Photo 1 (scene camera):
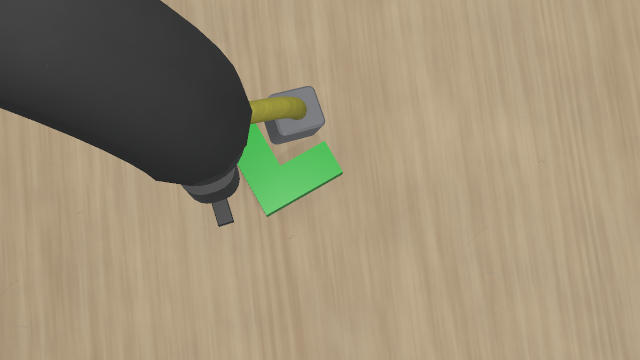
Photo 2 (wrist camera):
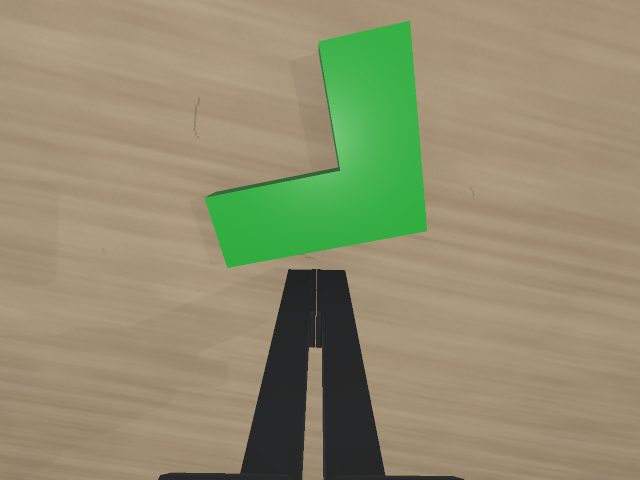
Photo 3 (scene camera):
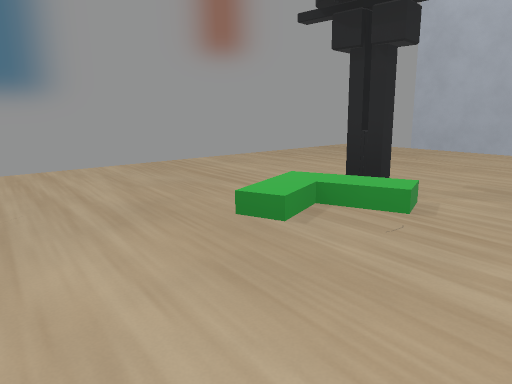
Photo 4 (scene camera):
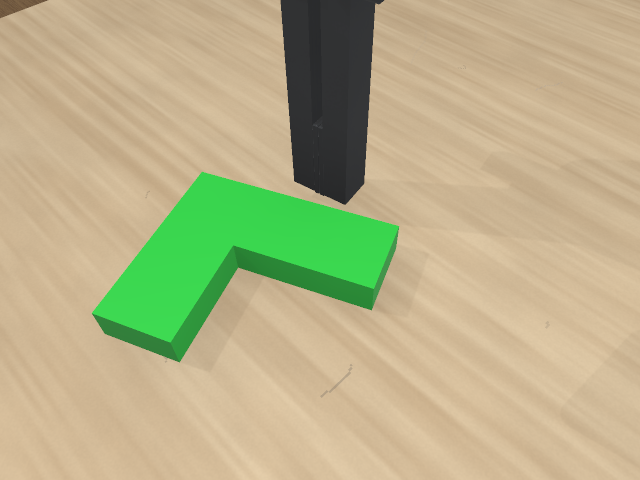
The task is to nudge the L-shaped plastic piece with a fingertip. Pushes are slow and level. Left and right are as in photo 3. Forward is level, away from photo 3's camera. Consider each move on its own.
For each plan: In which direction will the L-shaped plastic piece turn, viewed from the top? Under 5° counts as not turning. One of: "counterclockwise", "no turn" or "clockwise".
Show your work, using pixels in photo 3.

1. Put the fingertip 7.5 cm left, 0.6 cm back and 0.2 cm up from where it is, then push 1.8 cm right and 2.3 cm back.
Center of mass: [321, 191]
Path: [251, 181] to [282, 189]
Looking along the push, its line passes 1.8 cm right of the center of mass.
Pushing on the right turns it counterclockwise.
Answer: counterclockwise

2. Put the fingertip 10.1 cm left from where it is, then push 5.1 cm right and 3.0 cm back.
Center of mass: [321, 191]
Path: [212, 183] to [296, 192]
Looking along the push, its line passes 0.8 cm right of the center of mass.
Pushing on the right turns it counterclockwise.
Answer: counterclockwise

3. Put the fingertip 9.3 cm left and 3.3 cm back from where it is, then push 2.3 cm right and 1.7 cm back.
Center of mass: [321, 191]
Path: [218, 194] to [259, 201]
Looking along the push, its line passes 3.8 cm right of the center of mass.
Pushing on the right turns it counterclockwise.
Answer: counterclockwise
